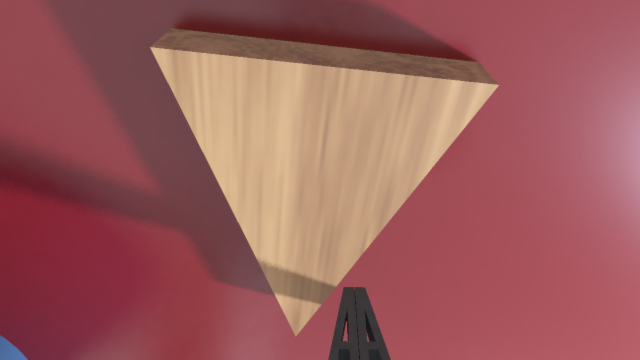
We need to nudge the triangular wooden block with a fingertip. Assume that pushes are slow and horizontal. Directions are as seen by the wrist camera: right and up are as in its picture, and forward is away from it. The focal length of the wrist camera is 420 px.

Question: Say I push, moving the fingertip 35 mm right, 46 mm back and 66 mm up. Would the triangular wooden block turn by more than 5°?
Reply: No
